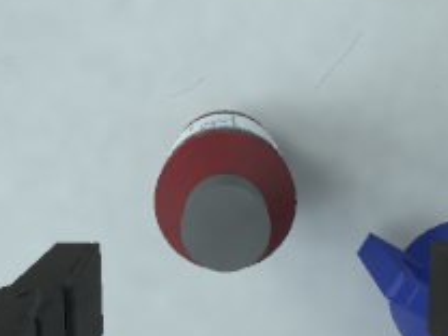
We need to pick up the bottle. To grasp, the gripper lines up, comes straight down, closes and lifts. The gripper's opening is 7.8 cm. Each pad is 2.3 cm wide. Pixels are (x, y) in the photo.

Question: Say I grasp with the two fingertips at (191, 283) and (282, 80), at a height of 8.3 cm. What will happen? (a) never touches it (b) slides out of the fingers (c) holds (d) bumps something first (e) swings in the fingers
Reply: c
